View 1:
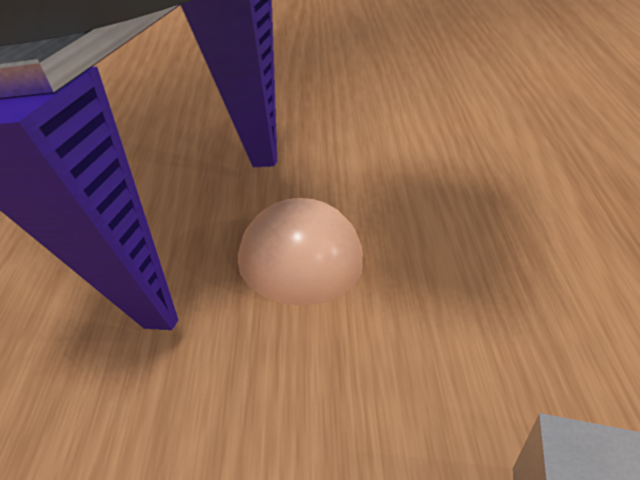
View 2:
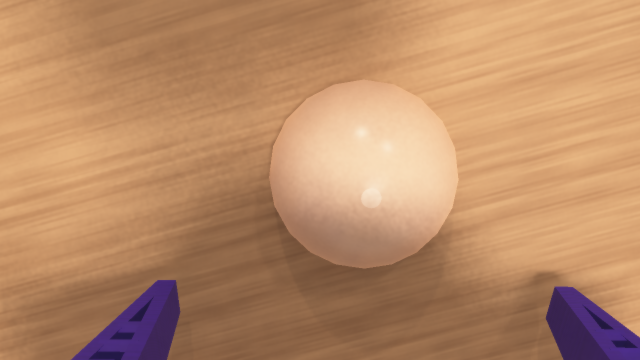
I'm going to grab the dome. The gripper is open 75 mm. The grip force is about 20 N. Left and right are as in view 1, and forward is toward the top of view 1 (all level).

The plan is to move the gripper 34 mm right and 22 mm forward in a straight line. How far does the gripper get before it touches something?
About 29 mm
